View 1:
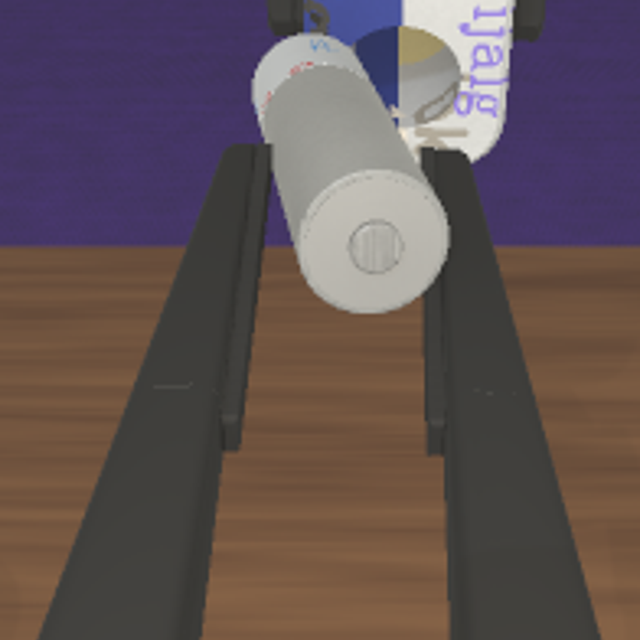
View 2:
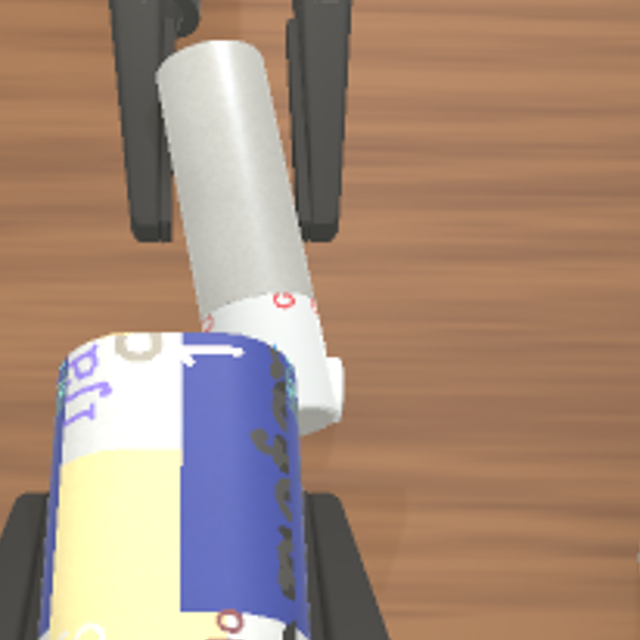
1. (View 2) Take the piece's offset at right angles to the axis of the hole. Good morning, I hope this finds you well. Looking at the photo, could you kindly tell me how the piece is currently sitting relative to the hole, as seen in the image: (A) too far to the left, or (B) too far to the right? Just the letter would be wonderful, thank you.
B
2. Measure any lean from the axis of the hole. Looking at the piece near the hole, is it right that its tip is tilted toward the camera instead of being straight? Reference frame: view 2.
No
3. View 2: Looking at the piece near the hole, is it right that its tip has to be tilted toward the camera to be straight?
Yes
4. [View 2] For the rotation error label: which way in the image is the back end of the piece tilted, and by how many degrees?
Left, 9.3°
